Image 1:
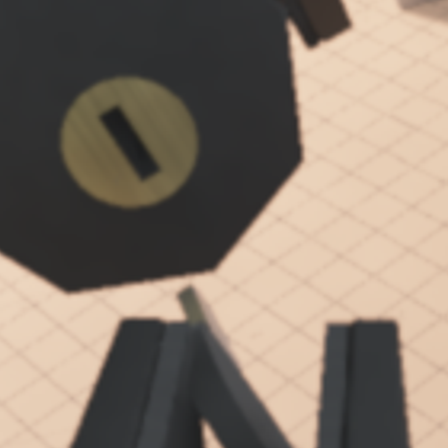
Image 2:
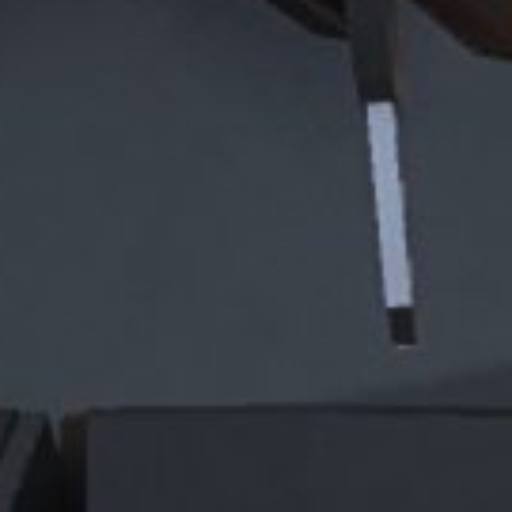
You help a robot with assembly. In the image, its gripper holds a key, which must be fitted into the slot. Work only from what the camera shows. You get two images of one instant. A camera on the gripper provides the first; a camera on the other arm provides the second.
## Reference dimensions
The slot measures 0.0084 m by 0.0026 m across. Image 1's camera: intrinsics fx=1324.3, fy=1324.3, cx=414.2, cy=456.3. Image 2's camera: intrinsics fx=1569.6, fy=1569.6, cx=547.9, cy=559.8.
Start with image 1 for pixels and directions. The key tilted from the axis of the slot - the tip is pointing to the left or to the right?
left

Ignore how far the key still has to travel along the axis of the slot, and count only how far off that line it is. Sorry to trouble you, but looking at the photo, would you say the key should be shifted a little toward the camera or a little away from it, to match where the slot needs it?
toward

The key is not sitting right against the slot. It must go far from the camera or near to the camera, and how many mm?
Near to the camera, by 16.2 mm.

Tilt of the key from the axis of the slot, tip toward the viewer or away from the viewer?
away

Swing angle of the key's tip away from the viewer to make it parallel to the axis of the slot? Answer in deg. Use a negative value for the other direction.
-2

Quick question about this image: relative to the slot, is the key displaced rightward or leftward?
It's displaced rightward.
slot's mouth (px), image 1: [130, 143]
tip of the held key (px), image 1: [197, 304]
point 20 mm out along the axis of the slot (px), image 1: [140, 220]
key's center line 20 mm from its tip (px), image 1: [234, 389]
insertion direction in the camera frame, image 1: [-0.22, -0.54, 0.81]
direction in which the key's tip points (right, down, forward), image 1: [-0.31, -0.50, 0.81]
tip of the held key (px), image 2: [405, 346]
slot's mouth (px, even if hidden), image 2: [355, 417]
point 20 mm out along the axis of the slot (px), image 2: [354, 146]
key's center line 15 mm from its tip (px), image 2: [388, 168]
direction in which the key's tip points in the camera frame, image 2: [0.09, 0.99, 0.05]
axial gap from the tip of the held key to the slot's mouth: 6.6 mm
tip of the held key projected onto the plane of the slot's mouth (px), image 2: [405, 423]
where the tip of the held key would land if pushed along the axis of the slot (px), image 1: [192, 277]

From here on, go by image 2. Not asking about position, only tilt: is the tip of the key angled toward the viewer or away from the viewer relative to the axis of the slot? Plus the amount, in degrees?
1° toward

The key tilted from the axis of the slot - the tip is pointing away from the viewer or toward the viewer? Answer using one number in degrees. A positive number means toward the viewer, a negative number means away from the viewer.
1
